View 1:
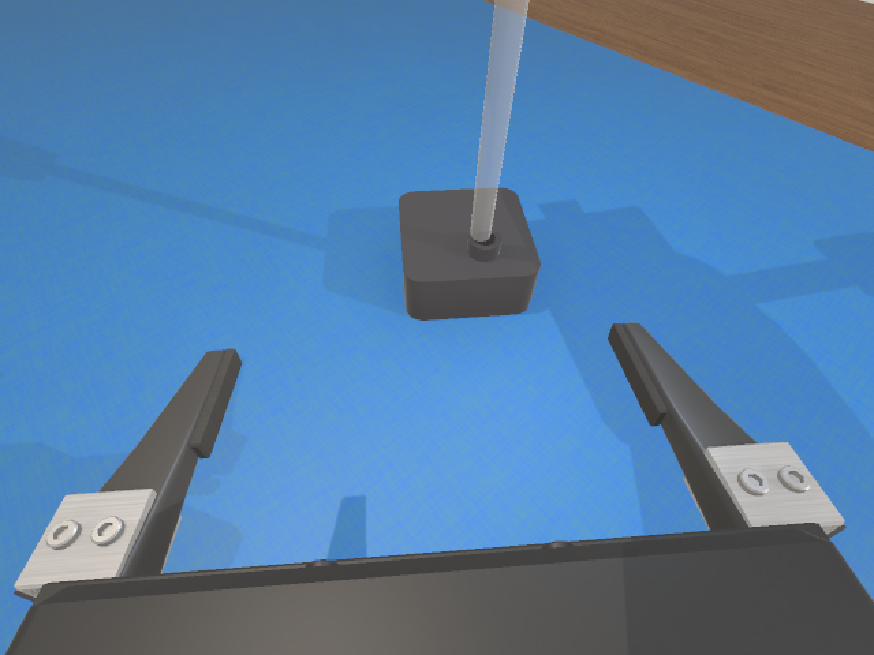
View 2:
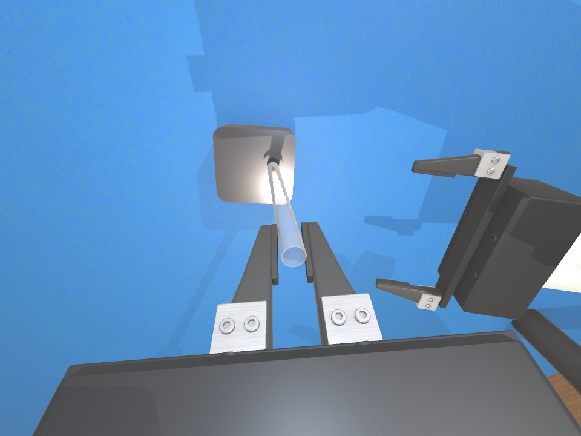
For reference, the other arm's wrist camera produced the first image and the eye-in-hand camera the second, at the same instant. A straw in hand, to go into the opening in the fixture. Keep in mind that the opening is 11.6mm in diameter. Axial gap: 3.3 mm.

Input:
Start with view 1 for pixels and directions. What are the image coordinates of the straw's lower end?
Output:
(480, 233)

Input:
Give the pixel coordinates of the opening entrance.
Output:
(485, 238)

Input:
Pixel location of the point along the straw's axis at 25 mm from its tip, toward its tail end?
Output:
(485, 197)

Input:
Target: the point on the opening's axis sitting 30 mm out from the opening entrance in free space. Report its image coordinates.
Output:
(491, 190)

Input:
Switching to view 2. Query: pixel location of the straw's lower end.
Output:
(272, 167)

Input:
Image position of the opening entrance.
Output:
(272, 163)

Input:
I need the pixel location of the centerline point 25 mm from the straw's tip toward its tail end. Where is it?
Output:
(274, 175)

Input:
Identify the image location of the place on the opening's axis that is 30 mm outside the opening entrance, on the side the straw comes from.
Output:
(271, 171)

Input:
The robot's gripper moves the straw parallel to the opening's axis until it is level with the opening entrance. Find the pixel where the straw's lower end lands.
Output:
(273, 166)

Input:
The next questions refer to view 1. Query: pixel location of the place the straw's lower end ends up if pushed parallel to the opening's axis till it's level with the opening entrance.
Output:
(479, 238)

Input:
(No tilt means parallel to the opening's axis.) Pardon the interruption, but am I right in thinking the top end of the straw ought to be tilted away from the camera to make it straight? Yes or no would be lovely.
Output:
Yes

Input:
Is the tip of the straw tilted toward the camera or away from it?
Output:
away

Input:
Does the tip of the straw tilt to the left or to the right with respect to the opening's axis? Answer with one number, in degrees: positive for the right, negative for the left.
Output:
-1

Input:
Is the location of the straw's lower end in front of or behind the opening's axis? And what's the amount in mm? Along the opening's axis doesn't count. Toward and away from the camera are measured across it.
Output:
0.9 mm in front

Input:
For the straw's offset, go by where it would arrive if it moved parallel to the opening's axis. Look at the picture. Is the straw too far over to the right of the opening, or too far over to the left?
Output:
left

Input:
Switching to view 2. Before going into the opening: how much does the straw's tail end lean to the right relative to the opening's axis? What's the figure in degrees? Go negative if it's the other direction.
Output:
+5

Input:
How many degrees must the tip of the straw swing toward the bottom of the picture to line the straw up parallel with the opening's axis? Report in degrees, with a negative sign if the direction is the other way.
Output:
+1

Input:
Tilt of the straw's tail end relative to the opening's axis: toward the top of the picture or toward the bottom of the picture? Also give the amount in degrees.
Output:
1° down
